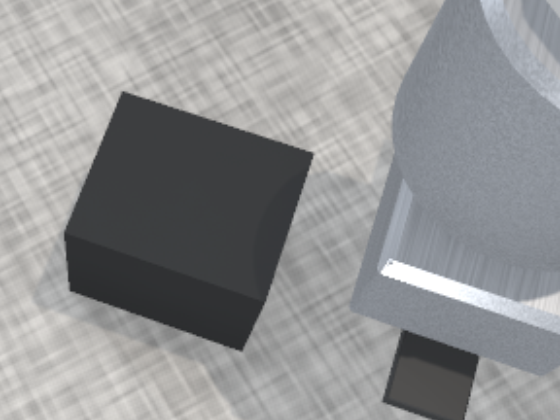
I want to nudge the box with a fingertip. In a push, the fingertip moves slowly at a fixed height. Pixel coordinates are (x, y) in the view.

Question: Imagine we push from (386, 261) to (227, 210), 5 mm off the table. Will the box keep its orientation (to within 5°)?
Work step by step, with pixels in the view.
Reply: In the view, it goes mostly left.
The center of mass is at (184, 226). Projected to the push's height, it's at (179, 250).
The push's line passes above the center of mass.
Pushing left, above the center of mass, turns it counterclockwise.
Answer: No.
